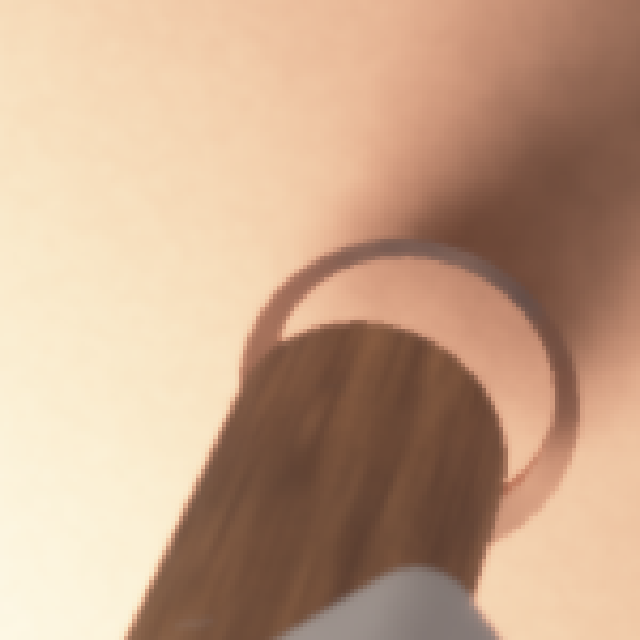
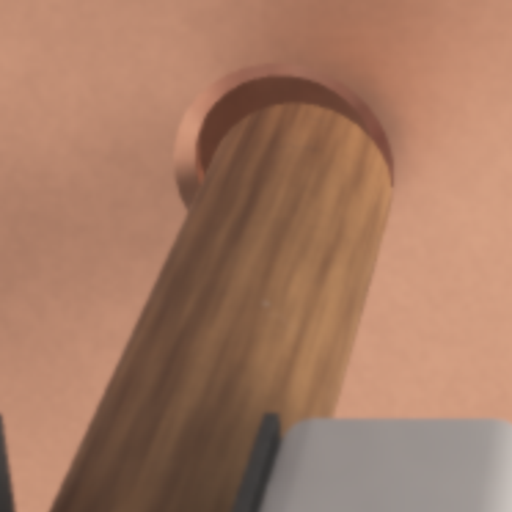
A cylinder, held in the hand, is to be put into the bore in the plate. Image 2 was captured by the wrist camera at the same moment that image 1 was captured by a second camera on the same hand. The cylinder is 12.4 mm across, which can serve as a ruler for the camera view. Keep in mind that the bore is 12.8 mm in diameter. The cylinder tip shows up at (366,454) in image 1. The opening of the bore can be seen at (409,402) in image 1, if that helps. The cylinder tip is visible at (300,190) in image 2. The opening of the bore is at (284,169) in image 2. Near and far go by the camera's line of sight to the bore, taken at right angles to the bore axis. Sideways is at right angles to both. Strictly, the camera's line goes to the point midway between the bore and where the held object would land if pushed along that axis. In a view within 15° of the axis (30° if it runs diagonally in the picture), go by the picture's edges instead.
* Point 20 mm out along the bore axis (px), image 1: (347,584)
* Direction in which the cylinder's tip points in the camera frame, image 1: [0.00, -0.47, 0.88]
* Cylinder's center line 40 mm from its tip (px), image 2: (201,461)
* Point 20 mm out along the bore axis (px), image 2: (240,282)
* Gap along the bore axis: 4.0 mm
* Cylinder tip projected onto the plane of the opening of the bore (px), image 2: (308,169)
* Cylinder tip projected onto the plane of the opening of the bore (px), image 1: (378,420)

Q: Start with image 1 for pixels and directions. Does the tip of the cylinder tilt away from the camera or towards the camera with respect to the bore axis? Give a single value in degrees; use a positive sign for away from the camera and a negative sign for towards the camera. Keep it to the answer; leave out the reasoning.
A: 1

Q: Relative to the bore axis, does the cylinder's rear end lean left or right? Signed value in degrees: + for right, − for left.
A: 0

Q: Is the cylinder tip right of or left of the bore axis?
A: Left

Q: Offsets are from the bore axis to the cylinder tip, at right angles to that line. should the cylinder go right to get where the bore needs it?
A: yes

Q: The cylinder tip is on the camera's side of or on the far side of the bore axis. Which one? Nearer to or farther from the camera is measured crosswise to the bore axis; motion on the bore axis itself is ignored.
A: Far side

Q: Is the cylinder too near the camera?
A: No

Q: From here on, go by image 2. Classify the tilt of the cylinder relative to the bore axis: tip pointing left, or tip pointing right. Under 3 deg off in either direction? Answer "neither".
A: neither

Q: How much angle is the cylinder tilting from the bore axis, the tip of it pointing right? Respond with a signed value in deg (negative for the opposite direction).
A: 0
